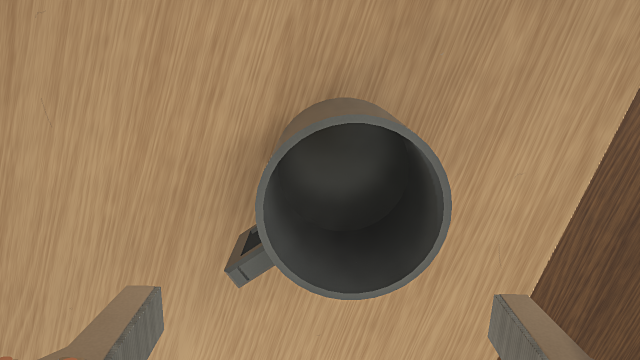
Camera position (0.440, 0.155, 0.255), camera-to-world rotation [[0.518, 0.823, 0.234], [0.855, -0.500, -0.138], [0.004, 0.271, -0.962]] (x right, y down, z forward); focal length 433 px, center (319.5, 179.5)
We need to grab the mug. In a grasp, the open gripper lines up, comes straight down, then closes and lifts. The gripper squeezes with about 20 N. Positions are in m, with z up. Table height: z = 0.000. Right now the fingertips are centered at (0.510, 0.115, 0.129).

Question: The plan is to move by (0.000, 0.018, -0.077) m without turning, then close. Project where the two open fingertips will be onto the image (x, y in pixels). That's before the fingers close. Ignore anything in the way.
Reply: (246, 204) and (464, 209)

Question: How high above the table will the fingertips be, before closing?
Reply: 0.053 m

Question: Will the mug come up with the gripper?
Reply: Yes.
